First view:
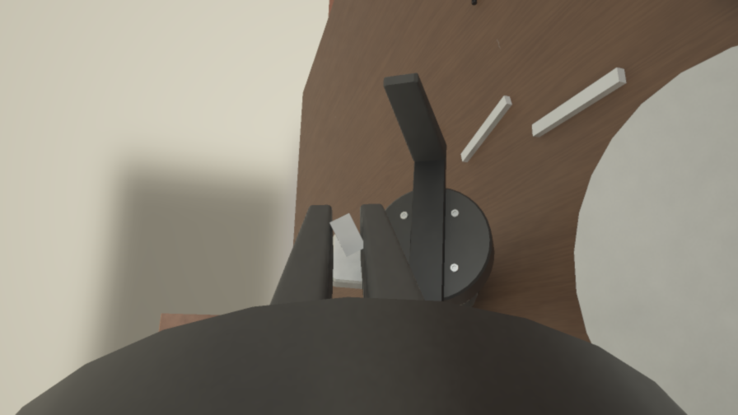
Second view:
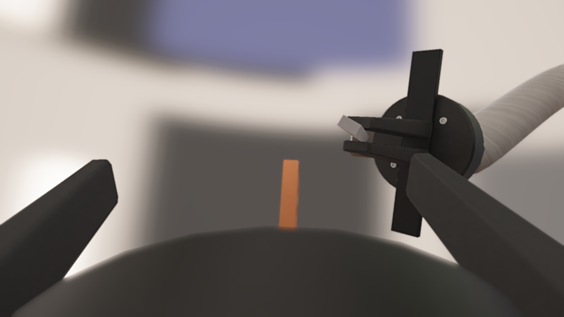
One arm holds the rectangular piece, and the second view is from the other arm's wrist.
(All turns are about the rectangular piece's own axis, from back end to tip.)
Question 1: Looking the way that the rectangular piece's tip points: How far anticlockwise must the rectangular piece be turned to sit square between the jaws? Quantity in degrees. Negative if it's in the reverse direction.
-25.3
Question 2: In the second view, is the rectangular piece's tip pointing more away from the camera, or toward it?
toward
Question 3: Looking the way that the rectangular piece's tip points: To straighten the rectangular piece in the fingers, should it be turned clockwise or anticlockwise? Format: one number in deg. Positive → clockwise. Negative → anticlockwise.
25.3
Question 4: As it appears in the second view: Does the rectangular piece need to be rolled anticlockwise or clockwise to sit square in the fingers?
anticlockwise
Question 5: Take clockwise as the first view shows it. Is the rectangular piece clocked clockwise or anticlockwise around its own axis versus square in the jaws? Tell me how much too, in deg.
anticlockwise, 25.3 degrees
